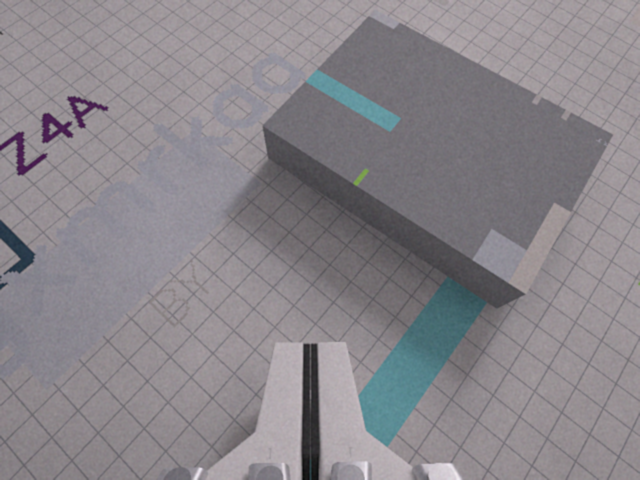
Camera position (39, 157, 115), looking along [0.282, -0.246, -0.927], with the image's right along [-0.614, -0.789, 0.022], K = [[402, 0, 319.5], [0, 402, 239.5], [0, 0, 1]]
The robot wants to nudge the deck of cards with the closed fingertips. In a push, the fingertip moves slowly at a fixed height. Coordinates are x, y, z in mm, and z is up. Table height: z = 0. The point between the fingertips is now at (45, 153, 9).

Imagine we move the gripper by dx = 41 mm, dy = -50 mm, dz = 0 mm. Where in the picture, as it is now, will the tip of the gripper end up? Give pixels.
(359, 156)

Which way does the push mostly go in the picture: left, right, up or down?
up

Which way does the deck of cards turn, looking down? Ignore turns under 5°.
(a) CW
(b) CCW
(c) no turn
a
